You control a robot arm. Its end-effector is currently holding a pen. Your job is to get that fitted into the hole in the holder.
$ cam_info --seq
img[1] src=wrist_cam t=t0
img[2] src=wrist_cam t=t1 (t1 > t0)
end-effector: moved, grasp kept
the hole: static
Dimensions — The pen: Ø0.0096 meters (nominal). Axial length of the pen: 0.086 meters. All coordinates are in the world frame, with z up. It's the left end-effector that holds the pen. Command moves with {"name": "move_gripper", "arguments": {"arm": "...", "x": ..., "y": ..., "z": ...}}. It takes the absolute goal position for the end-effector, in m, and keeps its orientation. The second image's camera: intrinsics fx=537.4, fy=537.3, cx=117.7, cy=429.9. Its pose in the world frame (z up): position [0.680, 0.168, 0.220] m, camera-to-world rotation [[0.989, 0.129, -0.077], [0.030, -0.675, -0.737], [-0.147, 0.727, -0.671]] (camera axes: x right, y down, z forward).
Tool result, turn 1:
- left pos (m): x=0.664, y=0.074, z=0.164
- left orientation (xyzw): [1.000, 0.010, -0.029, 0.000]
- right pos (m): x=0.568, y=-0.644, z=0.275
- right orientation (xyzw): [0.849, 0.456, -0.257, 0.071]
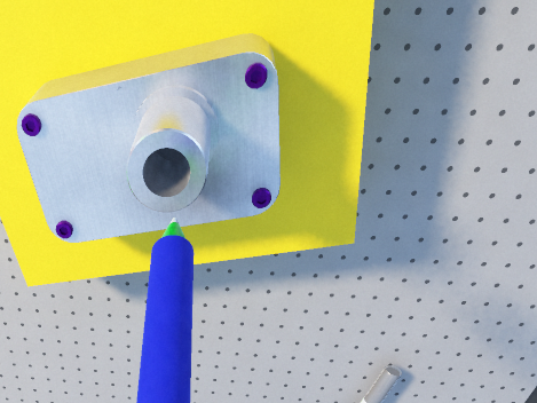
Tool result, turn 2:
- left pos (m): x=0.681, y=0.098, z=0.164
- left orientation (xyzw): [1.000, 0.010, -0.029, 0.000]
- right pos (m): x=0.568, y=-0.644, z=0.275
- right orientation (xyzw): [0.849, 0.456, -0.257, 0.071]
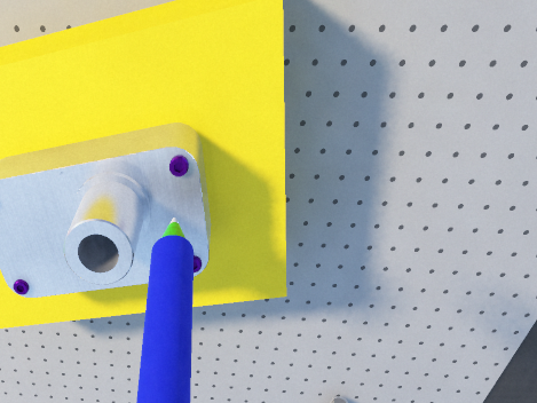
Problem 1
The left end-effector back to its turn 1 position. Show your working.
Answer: Now at x=0.681, y=0.098, z=0.164
Move by x=-0.017, y=-0.024, z=0.000
x: 0.681 - 0.017 = 0.664
y: 0.098 - 0.024 = 0.074
z: 0.164 + 0.000 = 0.164
Answer: {"name": "move_gripper", "arguments": {"arm": "left", "x": 0.664, "y": 0.074, "z": 0.164}}
